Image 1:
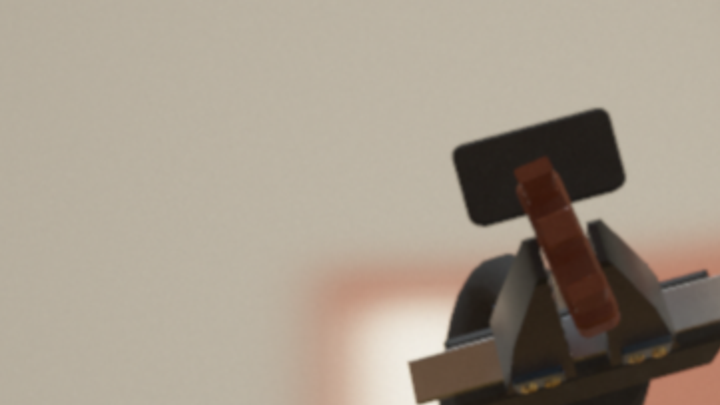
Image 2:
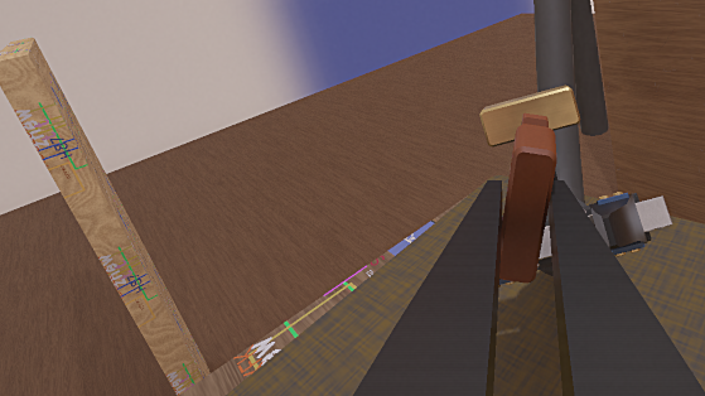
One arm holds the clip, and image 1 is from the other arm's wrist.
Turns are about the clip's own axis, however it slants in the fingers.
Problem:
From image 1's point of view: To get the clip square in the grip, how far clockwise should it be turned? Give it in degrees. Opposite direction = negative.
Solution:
8
